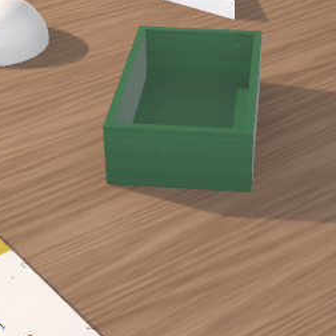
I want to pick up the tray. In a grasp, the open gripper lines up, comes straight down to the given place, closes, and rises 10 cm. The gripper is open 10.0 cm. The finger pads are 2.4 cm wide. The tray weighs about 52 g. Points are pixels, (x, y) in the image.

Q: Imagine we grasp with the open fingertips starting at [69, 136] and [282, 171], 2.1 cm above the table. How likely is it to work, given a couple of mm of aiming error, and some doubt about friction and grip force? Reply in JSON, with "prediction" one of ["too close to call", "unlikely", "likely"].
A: {"prediction": "too close to call"}
